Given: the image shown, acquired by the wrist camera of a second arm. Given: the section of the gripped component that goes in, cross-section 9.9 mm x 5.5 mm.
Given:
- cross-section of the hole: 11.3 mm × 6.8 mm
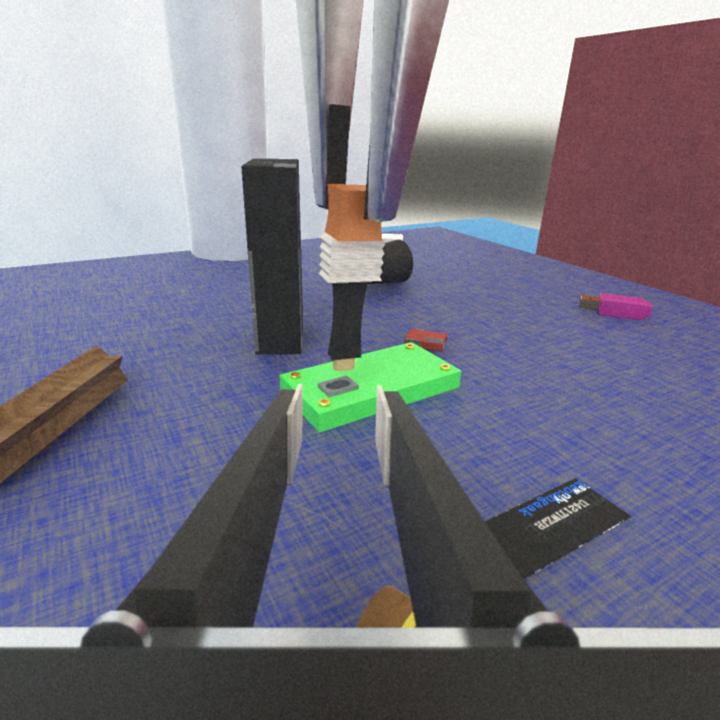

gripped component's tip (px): (343, 368)
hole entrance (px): (338, 384)
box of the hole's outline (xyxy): [325, 379, 350, 389]
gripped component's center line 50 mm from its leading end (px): (351, 252)
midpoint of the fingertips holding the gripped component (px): (353, 213)

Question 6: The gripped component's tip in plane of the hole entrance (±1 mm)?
no
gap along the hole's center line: 8.7 mm
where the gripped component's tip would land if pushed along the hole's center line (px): (343, 385)
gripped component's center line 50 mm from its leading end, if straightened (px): (345, 252)

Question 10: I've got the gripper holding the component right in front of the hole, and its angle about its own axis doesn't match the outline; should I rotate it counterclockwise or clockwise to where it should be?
Rotate it 11° counterclockwise.

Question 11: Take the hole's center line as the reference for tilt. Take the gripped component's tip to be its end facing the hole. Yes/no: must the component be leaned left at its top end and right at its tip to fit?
yes

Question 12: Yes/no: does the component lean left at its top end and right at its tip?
no

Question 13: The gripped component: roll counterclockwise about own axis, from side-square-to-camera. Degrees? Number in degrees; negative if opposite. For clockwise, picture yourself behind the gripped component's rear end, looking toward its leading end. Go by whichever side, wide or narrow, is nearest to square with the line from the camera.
21

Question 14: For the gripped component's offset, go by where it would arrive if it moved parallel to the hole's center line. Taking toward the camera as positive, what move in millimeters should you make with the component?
-1.5 mm

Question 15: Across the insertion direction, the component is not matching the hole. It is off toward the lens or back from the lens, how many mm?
Toward the lens, 1.5 mm.

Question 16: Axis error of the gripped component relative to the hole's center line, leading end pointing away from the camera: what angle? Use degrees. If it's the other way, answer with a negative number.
0

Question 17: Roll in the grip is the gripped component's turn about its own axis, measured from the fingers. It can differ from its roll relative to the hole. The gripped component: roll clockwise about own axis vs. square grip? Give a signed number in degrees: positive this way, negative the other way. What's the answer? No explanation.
23
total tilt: 3°
